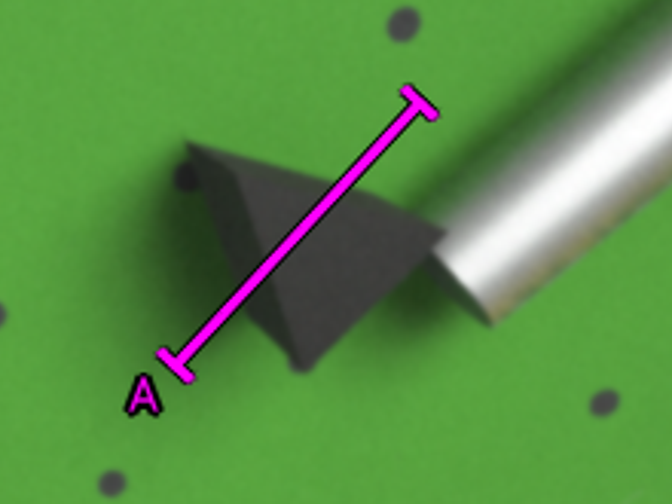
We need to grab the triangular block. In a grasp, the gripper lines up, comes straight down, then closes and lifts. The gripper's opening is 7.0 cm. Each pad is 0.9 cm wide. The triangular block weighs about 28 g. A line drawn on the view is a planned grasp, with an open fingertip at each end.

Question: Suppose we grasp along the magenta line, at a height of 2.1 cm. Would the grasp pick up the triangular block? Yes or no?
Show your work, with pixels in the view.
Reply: Open fingertips: (175, 365) and (419, 102)
Way in: clear.
The fingers overlap it by 2.1 cm from their tips.
Width at the pads: 2.8 cm
Once gripped, the pads press on it about 25° from head-on.
Weight: about 28 g
Center of mass: (296, 238), 0.0 cm horizontally from the middle of where it's gripped
The pads can hold that.
Answer: Yes
